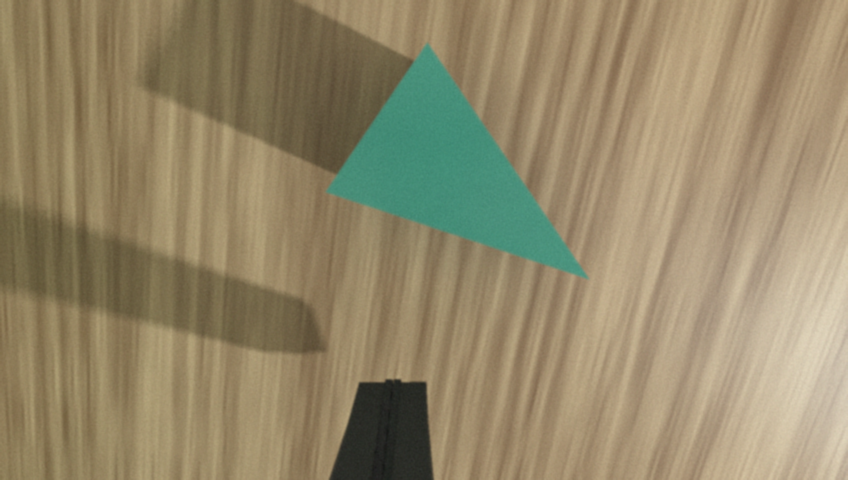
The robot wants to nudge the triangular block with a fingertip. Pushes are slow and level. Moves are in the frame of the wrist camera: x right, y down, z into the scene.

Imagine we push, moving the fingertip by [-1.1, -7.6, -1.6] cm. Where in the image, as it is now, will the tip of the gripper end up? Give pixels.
[340, 90]

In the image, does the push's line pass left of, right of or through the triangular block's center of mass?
Left of it

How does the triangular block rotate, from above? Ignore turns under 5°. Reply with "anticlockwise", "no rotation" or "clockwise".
clockwise

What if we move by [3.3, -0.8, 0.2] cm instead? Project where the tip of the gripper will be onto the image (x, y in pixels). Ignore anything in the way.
[518, 368]
